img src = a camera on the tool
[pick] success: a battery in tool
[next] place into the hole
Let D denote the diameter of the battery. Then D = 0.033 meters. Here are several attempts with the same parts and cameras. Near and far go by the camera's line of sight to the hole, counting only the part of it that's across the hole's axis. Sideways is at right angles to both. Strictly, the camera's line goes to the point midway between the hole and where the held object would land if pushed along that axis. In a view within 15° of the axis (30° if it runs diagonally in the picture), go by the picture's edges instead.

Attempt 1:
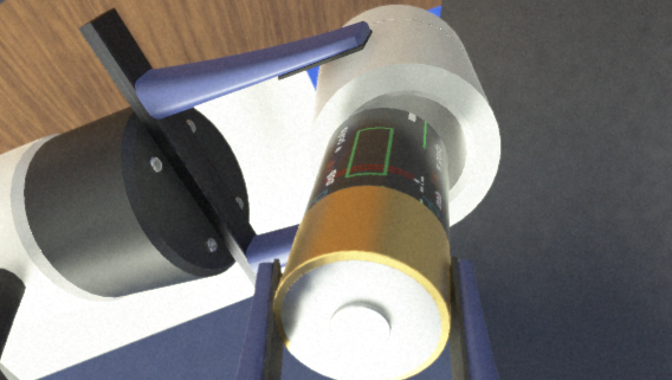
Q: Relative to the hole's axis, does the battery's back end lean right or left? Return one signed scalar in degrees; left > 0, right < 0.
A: +7
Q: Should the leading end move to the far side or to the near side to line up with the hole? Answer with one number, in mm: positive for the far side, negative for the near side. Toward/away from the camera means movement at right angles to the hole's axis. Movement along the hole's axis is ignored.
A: +3.0
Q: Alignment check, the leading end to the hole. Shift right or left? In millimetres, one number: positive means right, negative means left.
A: +5.2
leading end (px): [385, 167]
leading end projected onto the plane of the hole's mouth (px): [384, 153]
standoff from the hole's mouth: 8.4 mm

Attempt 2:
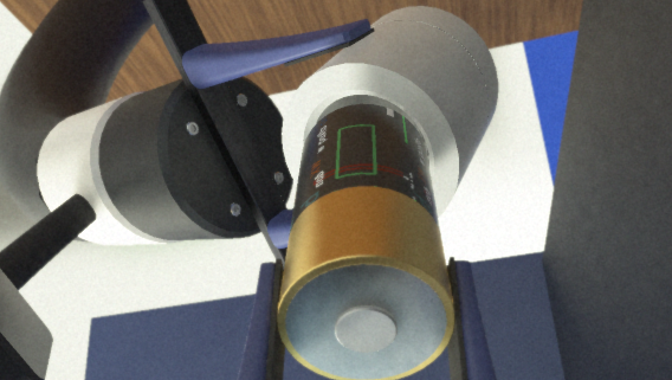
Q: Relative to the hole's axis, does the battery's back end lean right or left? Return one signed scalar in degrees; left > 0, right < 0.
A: -18
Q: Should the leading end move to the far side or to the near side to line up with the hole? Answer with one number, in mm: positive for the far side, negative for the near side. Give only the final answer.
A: +5.4
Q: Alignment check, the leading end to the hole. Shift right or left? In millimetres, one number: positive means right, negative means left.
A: -0.2
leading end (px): [364, 163]
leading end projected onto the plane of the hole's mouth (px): [377, 146]
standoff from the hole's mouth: 10.2 mm

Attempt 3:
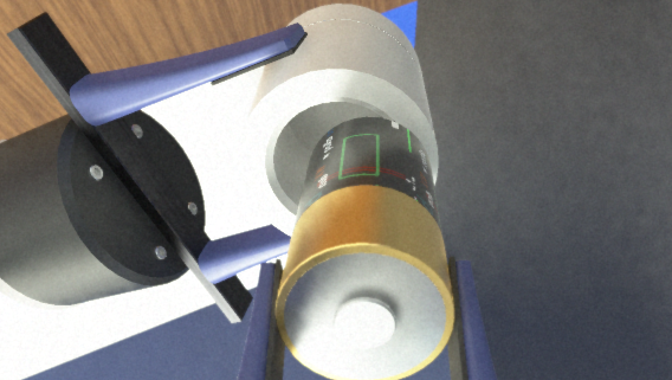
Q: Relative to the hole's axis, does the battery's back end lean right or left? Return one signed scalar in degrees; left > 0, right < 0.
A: +2
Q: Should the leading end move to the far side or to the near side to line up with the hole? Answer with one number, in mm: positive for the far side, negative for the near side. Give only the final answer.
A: -1.5
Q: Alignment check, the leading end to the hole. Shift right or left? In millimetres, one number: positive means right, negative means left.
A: -8.2
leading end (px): [369, 177]
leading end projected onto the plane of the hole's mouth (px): [369, 174]
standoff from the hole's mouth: 1.5 mm

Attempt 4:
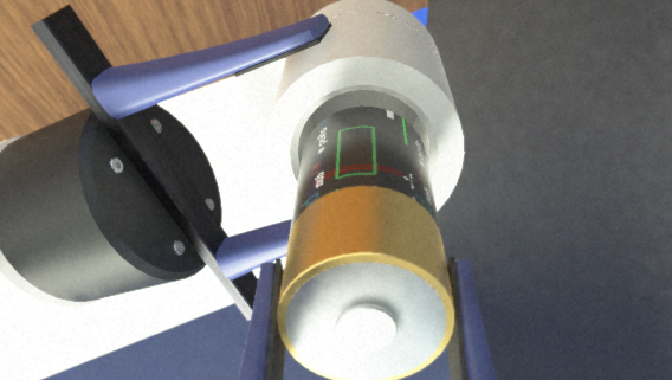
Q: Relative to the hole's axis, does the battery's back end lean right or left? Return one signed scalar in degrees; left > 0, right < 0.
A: 0
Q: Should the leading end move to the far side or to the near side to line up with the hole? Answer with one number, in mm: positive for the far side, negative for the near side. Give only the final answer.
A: -0.8
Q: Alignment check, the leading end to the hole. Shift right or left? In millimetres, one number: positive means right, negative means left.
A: 0.0
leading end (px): [364, 166]
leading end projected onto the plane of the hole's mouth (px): [364, 161]
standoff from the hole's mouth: 2.6 mm

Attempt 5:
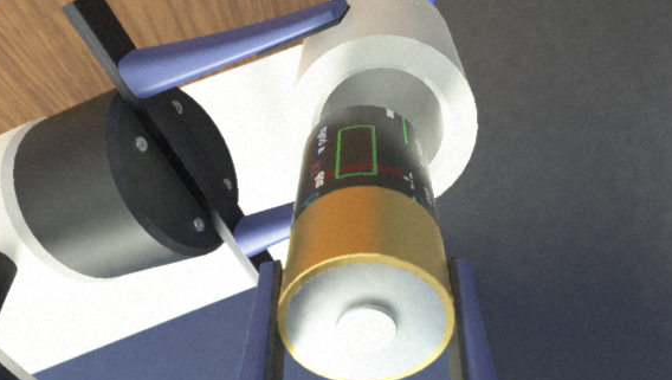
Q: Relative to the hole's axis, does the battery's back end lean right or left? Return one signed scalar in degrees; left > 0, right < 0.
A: 0
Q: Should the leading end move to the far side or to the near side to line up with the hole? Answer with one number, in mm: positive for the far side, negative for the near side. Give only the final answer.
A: -1.7
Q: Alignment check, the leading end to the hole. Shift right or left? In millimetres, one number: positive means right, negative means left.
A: +5.1
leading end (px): [364, 165]
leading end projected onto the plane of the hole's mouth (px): [363, 140]
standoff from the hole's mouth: 14.0 mm

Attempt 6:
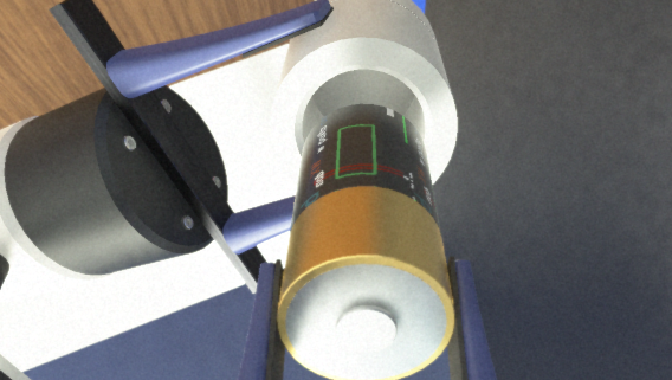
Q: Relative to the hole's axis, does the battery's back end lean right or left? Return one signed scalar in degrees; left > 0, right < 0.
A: 0
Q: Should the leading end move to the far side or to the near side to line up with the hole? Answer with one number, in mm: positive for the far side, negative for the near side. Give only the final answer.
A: 0.0
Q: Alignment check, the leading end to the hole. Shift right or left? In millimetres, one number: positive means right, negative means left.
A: 0.0
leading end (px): [364, 163]
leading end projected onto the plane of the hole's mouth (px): [363, 134]
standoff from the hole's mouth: 16.9 mm
